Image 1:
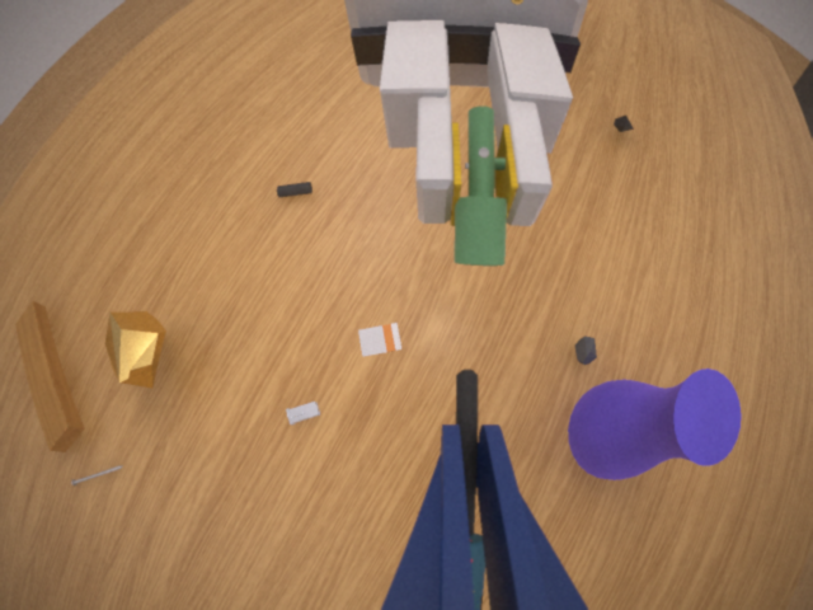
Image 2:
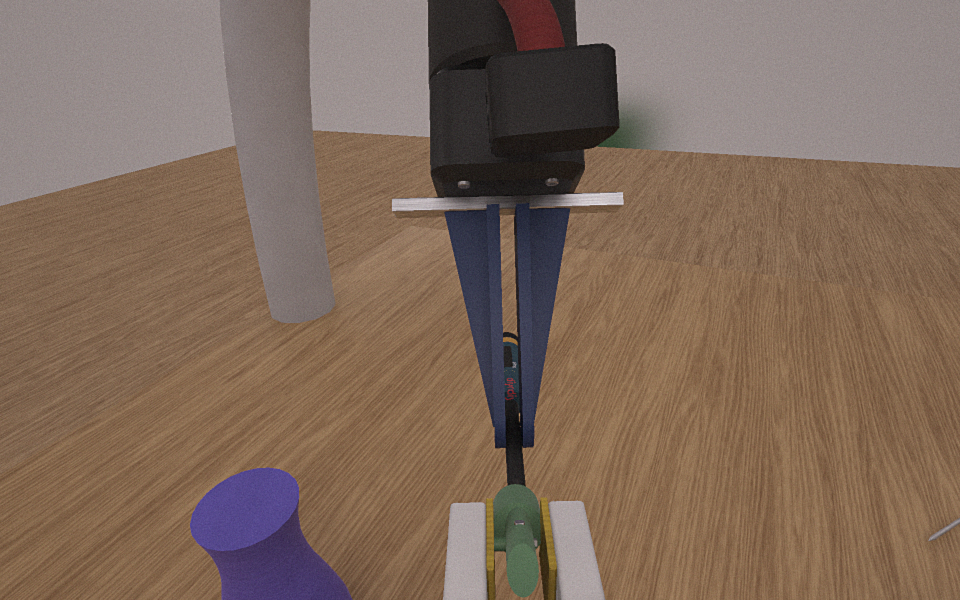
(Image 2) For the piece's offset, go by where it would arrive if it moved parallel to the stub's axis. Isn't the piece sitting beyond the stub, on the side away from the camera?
No
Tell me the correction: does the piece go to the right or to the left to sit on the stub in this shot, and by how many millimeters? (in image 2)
To the right, 0.8 millimeters
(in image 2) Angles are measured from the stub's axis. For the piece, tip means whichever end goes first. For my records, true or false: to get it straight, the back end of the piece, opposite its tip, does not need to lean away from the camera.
False
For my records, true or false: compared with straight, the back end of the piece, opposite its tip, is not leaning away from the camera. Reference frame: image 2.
True
